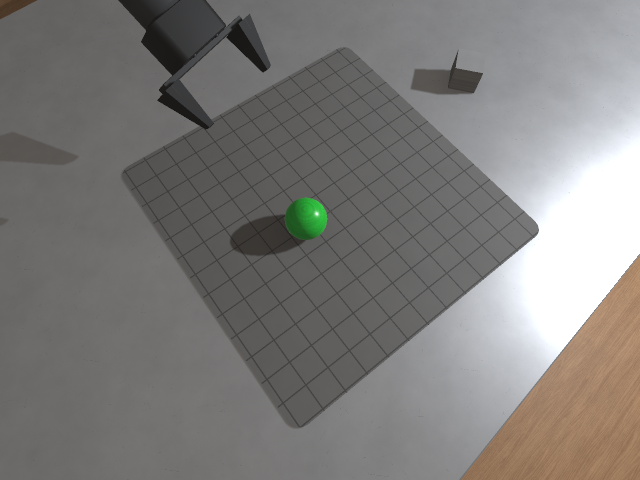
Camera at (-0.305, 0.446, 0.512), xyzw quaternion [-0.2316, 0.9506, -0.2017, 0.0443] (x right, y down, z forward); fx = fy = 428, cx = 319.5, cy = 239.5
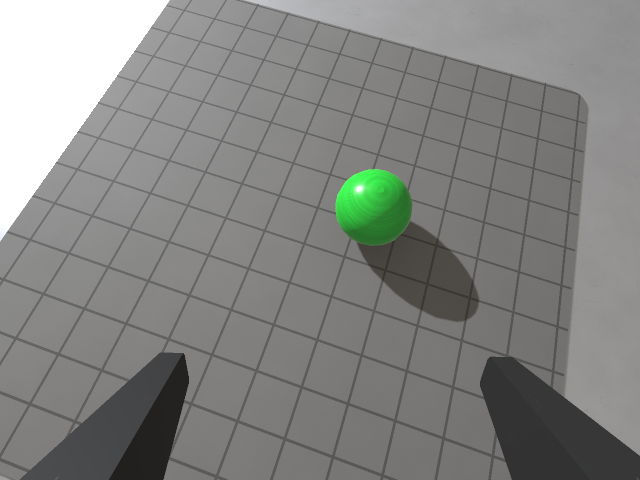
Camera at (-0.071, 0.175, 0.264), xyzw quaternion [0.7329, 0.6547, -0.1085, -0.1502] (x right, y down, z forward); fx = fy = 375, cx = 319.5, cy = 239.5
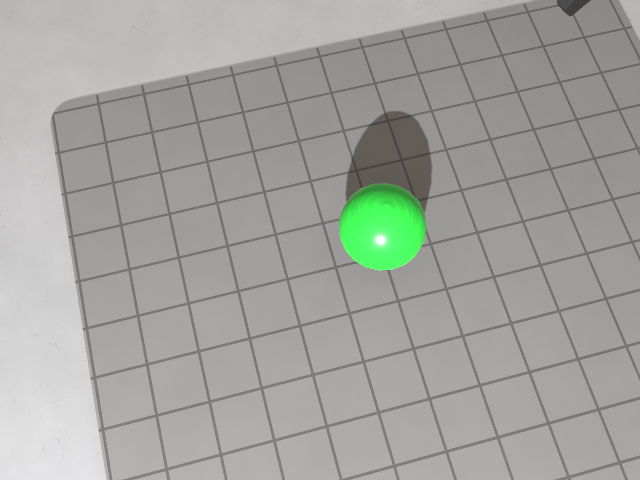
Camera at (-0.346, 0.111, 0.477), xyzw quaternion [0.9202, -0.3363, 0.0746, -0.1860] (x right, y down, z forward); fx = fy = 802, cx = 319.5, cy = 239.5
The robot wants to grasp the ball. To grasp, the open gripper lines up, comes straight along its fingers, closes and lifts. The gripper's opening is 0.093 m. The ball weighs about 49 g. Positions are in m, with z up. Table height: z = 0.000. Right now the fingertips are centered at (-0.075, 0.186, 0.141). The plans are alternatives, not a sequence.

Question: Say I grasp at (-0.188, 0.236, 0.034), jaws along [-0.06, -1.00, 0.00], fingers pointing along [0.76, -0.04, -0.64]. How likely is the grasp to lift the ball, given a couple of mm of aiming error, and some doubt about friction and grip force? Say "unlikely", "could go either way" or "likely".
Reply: likely

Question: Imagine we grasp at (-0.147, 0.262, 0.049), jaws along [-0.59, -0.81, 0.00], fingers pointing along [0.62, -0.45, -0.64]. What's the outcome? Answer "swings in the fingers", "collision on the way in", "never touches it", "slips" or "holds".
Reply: collision on the way in

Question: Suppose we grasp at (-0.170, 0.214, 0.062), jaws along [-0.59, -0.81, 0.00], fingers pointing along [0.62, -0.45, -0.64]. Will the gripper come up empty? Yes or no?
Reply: Yes

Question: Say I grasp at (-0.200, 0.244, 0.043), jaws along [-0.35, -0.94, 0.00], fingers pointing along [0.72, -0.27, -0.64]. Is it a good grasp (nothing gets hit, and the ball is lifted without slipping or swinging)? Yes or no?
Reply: No

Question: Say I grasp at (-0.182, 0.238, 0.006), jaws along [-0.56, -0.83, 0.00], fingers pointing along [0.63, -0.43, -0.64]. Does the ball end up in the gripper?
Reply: Yes.

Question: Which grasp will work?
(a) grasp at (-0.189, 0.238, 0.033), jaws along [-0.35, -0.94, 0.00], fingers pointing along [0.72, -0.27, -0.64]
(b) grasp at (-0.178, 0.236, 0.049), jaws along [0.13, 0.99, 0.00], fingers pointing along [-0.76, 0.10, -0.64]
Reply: (a)
